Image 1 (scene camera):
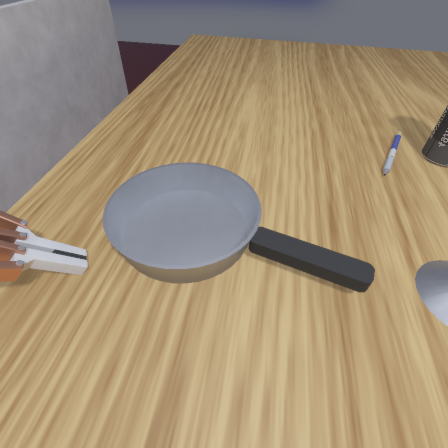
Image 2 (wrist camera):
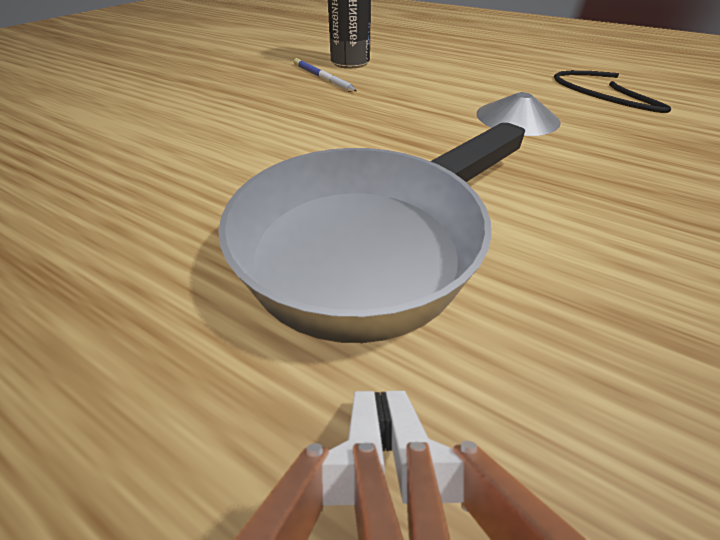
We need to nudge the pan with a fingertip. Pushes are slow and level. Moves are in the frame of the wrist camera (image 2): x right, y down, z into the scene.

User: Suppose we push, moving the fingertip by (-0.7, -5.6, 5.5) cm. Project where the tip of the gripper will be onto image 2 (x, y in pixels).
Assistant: (363, 274)

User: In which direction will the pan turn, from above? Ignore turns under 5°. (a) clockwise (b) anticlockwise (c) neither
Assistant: c
